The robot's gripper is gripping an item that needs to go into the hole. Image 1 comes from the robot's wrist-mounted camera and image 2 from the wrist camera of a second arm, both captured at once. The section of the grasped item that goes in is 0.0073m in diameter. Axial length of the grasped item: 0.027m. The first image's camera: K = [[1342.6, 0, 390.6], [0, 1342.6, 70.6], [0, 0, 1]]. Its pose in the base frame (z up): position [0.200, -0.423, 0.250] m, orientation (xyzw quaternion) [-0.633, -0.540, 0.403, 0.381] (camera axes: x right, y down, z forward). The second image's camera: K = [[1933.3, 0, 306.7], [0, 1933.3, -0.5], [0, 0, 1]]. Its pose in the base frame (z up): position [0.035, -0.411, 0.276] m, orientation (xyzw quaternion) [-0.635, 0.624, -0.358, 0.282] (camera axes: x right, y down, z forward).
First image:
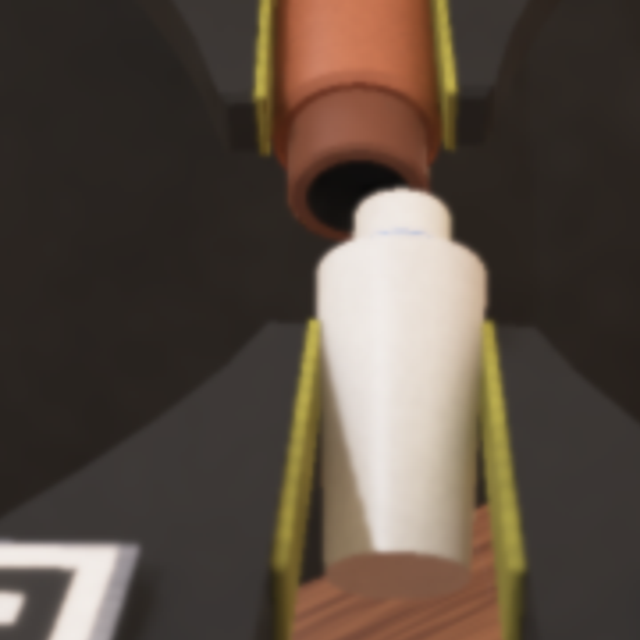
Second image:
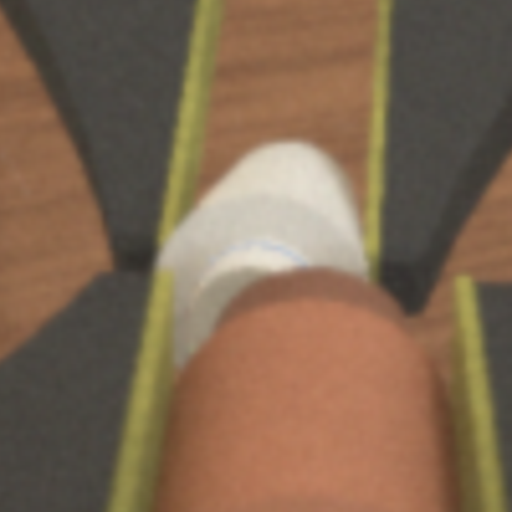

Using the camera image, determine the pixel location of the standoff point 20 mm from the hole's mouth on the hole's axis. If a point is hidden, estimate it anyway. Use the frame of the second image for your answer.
(316, 202)
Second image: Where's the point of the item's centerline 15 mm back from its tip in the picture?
(273, 257)
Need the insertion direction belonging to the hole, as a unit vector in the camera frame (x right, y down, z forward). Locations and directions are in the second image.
[-0.01, 0.31, -0.95]
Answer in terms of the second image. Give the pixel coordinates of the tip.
(251, 328)
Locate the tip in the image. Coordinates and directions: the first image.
(402, 215)
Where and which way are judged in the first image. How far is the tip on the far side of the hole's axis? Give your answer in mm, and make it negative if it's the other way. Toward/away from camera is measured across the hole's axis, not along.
-0.3
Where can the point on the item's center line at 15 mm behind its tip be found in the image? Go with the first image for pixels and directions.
(400, 397)
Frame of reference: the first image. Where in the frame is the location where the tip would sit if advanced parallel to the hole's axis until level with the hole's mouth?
(401, 193)
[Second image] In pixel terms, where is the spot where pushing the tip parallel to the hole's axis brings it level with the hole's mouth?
(249, 350)
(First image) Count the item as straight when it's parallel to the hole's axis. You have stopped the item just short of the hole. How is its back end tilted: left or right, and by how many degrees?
Left, 3°
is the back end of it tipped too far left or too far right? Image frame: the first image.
left
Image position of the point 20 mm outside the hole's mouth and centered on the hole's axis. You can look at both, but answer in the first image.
(364, 411)
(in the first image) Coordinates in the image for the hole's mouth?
(358, 197)
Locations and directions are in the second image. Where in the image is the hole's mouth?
(312, 357)
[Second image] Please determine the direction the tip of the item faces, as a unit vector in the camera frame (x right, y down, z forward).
[-0.06, 0.13, -0.99]
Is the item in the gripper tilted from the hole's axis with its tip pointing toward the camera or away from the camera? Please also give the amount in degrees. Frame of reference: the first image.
11° toward
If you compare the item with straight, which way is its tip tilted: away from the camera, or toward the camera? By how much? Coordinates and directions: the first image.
Toward the camera, 11 degrees
